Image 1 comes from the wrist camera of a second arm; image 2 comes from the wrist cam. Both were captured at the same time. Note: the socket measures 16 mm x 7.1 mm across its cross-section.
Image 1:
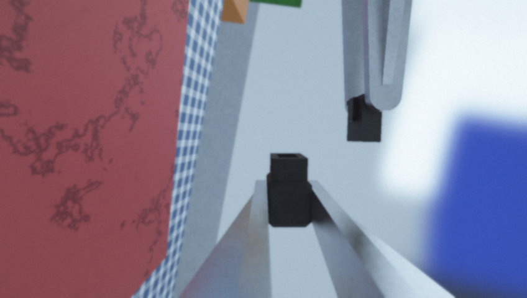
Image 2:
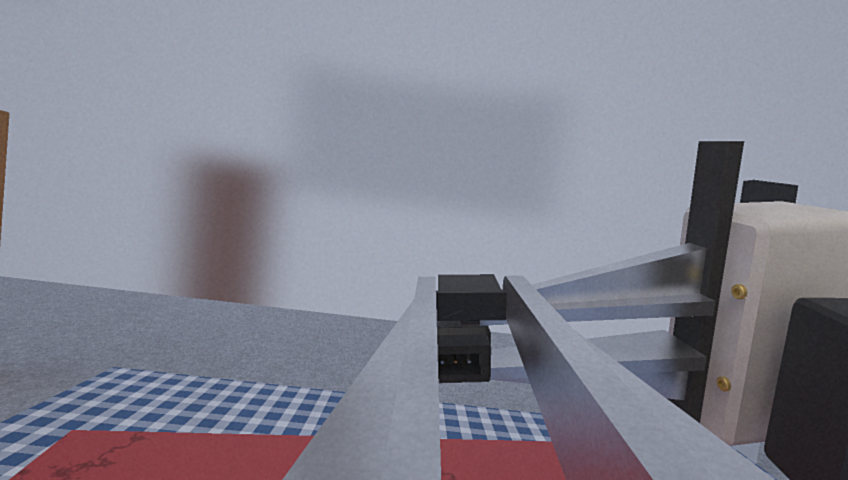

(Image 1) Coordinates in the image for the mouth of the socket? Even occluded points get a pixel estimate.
(287, 155)

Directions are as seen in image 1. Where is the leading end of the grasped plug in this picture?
(362, 141)

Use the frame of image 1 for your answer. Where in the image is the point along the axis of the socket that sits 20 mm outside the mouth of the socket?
(287, 102)

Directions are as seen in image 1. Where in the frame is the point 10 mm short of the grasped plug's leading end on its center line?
(363, 114)

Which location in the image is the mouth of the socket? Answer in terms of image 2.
(456, 364)

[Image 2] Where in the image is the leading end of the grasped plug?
(465, 285)

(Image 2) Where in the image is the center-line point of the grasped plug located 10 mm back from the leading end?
(468, 298)

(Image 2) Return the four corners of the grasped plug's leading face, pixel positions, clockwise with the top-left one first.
(437, 274), (493, 273), (493, 296), (438, 297)

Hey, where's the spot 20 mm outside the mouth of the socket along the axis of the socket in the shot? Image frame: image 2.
(463, 404)

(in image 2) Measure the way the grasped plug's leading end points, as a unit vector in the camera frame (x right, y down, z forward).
[0.02, -0.22, 0.98]

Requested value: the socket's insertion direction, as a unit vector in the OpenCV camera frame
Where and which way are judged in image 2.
[-0.02, -0.24, 0.97]

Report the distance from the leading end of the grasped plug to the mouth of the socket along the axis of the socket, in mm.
5

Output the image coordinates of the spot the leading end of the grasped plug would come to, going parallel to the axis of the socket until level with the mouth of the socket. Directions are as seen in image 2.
(463, 279)

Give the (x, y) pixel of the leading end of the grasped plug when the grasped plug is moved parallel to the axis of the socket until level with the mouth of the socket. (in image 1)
(362, 156)

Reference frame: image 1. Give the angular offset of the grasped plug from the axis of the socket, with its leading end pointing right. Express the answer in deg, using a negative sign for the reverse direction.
-0.7

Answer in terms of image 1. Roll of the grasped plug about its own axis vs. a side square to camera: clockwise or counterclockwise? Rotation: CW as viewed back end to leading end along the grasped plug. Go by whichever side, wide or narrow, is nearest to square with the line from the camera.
Counterclockwise

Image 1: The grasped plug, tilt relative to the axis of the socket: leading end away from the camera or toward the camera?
Toward
